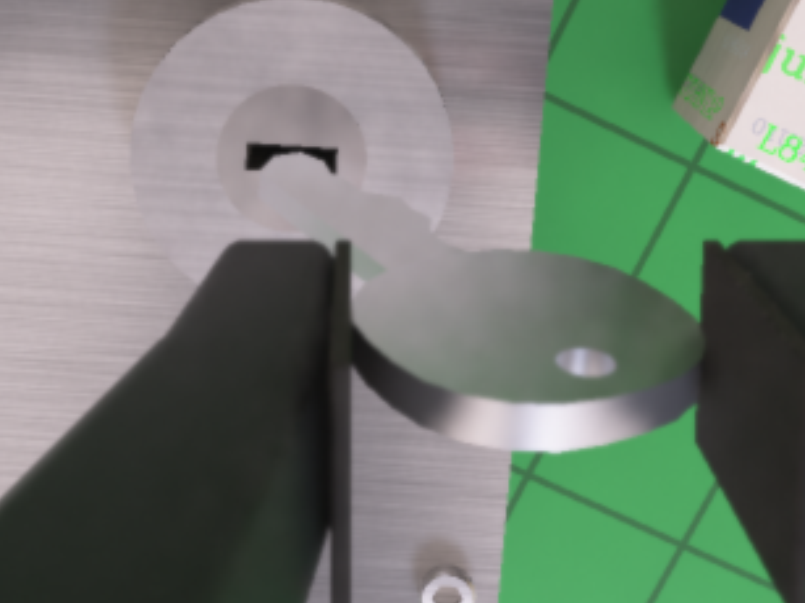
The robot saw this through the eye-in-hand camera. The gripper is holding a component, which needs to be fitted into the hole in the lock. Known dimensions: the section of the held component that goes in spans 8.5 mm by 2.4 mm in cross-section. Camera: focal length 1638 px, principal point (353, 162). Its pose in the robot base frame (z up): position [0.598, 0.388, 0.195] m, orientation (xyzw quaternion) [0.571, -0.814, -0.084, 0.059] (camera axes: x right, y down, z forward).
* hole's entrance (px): (291, 159)
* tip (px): (287, 166)
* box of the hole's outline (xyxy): [245, 142, 337, 175]
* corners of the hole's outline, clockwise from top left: (246, 142), (337, 148), (336, 175), (245, 169)
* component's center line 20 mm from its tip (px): (399, 249)
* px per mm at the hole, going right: 10.4
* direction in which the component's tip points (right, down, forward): [-0.48, -0.33, 0.82]
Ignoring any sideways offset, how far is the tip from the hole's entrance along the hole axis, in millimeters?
Unclear when looking along the axis: roughly 0 to 13 mm. A look from the side would settle it.
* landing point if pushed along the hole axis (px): (291, 144)
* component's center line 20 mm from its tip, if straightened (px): (276, 220)
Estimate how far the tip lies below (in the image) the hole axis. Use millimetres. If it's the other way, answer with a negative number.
-1.4
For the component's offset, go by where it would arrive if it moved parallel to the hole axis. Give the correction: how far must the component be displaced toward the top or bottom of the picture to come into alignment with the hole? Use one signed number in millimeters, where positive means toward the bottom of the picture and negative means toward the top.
+1.4 mm
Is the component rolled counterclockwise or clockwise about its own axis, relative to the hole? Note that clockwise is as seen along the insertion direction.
counterclockwise
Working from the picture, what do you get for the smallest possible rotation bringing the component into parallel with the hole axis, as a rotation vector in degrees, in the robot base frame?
[-24, 18, 0]
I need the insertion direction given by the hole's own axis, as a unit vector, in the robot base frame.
[0.00, 0.00, -1.00]
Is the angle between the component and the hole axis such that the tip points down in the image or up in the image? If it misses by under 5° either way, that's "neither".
up
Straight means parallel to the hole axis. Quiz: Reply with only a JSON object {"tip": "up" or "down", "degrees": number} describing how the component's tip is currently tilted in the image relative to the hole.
{"tip": "up", "degrees": 9}
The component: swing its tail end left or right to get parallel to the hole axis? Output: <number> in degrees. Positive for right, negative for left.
-29
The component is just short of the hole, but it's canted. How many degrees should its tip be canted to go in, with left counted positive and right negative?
-29°
